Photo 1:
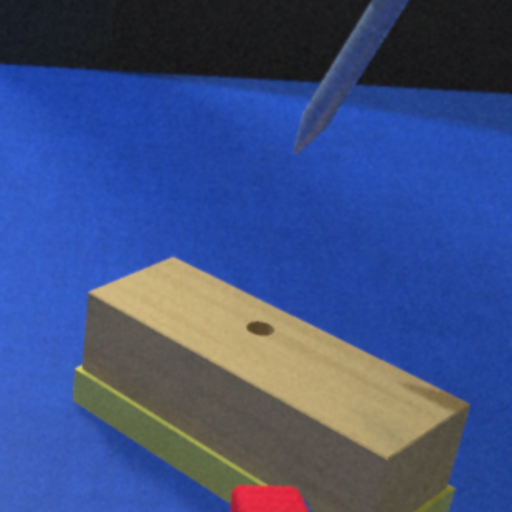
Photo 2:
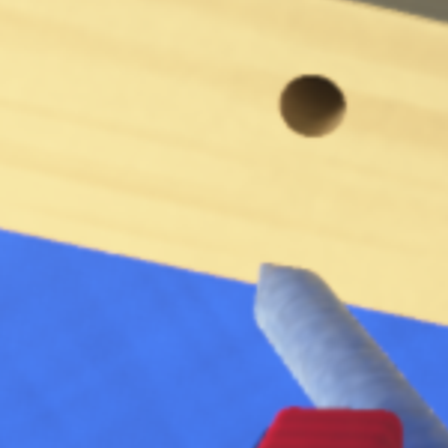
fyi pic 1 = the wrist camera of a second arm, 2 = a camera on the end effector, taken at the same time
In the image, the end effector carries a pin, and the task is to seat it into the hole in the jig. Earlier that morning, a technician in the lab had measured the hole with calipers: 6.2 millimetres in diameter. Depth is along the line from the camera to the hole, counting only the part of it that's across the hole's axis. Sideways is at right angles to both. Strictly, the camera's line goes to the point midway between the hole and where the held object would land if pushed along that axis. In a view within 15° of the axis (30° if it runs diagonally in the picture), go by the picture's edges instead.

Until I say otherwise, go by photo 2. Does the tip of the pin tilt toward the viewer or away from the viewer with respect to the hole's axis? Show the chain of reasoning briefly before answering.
Tip at (264, 267)
20 mm back along its center line: (337, 362)
If it were straight, that would be at (224, 376)
The difference has a component of 40.6 px toward the viewer
At about 13.95 px/mm, that's 40.6 / 13.95 = 2.9 mm
Its back end leans asin(2.9 / 20) = 8° that way, so its tip points away from the viewer
=> Away

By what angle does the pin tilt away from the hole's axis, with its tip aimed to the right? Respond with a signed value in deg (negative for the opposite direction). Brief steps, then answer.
Tip at (264, 267)
20 mm back along its center line: (337, 362)
If it were straight, that would be at (224, 376)
The difference has a component of 101.4 px to the right
At about 15.23 px/mm, that's 101.4 / 15.23 = 6.7 mm
Its back end leans asin(6.7 / 20) = 20° that way, so its tip points to the left
=> -20

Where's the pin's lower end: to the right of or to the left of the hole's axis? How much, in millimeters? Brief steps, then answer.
Tip at (264, 267), hole at (312, 106)
Gap along the axis ≈ 41.9 mm
Pushed straight in, it lands at (324, 106)
Its miss has a component of 10.8 px to the right
Scale that way ≈ 10.91 px/mm
Offset = 10.8 / 10.91 = 1.0 mm
=> Right, 1.0 mm
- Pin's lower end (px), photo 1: (294, 153)
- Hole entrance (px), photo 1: (260, 328)
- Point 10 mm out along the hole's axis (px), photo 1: (266, 289)
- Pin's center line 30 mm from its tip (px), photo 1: (373, 27)
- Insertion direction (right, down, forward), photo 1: [-0.03, 0.86, 0.50]
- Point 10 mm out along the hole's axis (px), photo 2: (300, 138)
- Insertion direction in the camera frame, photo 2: [-0.07, -0.28, 0.96]
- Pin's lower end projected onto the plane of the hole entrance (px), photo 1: (264, 330)

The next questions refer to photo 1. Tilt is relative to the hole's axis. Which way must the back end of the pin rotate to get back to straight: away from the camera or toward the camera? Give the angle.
Away from the camera, 7°
